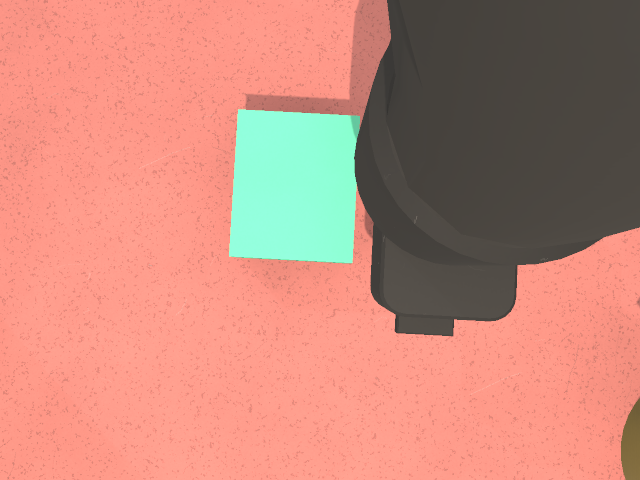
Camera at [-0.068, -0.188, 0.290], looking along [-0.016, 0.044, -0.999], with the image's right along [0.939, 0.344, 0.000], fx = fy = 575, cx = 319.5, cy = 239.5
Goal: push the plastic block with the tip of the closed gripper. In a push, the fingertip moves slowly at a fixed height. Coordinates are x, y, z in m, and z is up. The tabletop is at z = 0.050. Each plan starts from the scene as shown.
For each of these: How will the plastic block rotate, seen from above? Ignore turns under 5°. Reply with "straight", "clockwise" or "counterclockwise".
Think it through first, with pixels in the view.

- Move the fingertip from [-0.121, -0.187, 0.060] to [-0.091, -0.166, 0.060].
Center of mass: [296, 190]
Path: [198, 218] to [285, 195]
The line of the push goes through the center of mass.
That leaves almost no lever to turn it.
Answer: straight

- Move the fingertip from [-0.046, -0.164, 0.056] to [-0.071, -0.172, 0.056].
Center of mass: [296, 190]
Path: [392, 228] to [327, 225]
Looking along the push, its line passes 0.012 m left of the center of mass.
Pushing on the left turns it clockwise.
Answer: clockwise

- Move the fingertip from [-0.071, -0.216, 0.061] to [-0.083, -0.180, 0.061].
Center of mass: [296, 190]
Path: [288, 329] to [293, 234]
The line of the push goes through the center of mass.
That leaves almost no lever to turn it.
Answer: straight

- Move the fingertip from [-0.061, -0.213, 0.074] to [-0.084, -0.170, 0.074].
Center of mass: [296, 190]
Path: [316, 334] to [296, 205]
Looking along the push, its line passes 0.001 m left of the center of mass.
That leaves almost no lever to turn it.
Answer: straight

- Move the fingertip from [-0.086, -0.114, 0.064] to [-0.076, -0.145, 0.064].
Center of mass: [296, 190]
Path: [343, 75] to [338, 158]
Looking along the push, its line passes 0.016 m left of the center of mass.
Pushing on the left turns it clockwise.
Answer: clockwise
